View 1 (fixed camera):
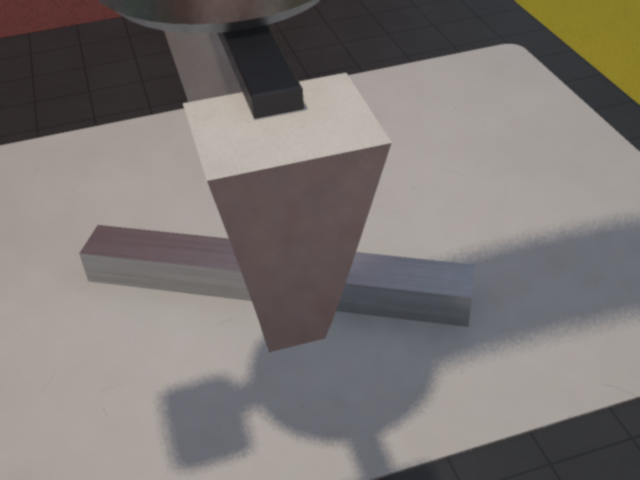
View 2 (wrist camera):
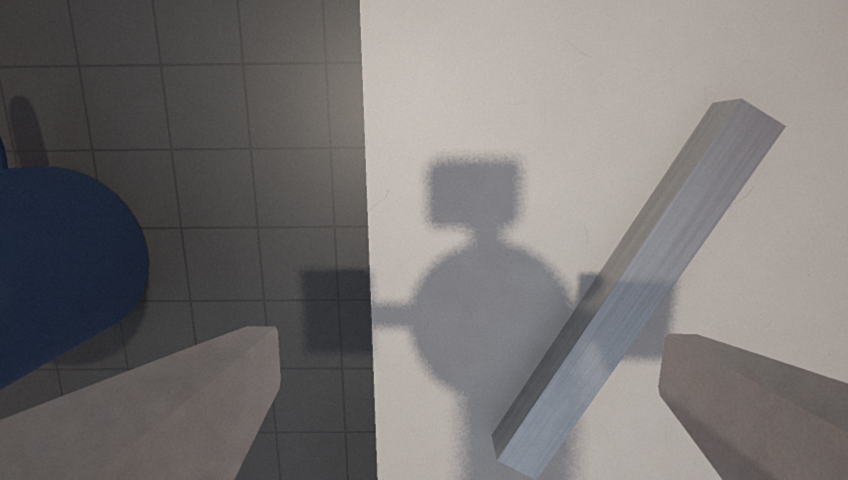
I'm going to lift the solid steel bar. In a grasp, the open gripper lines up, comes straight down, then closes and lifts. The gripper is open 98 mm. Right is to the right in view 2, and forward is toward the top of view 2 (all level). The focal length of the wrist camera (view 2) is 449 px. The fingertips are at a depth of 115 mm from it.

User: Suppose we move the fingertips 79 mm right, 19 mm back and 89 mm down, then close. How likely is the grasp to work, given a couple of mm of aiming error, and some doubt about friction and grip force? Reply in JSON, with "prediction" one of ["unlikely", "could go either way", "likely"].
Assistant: {"prediction": "unlikely"}
